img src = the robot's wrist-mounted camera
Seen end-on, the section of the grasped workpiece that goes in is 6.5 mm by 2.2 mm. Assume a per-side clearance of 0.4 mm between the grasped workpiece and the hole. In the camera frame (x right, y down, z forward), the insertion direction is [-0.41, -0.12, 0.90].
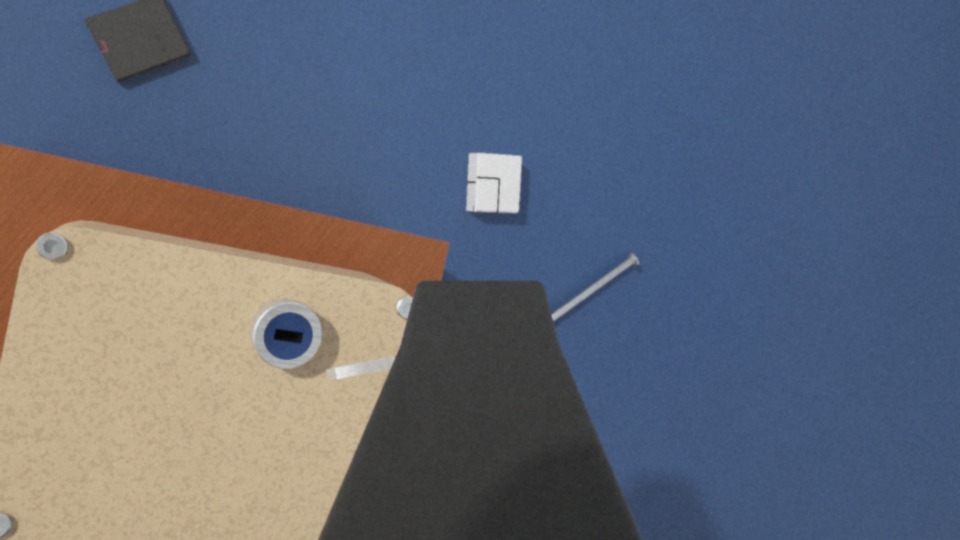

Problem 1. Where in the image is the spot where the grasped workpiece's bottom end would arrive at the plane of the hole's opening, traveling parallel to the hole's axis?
[300, 341]
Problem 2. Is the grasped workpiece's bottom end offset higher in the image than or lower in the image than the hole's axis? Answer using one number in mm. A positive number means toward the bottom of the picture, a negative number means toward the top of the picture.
2
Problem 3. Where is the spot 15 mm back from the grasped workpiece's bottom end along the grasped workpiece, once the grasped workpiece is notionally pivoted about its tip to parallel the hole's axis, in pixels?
[347, 392]
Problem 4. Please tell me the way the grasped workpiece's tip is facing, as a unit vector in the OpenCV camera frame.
[-0.78, 0.20, 0.59]
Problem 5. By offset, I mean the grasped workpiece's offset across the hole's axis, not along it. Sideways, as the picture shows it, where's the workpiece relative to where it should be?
Too far right
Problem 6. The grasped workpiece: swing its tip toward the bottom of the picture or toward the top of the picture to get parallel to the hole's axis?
up
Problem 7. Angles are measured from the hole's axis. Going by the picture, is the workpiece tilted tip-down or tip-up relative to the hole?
tip-down
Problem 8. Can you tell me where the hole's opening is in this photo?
[288, 336]
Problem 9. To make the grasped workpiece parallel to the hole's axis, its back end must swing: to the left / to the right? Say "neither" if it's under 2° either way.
left
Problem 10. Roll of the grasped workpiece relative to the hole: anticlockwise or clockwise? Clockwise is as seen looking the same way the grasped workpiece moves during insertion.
anticlockwise
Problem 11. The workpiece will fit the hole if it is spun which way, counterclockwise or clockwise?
clockwise
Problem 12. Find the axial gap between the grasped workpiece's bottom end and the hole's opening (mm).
34 mm
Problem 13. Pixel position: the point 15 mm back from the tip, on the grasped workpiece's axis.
[378, 365]
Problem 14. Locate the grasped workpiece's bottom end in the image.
[330, 373]
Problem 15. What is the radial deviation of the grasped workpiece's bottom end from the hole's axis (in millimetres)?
3 mm
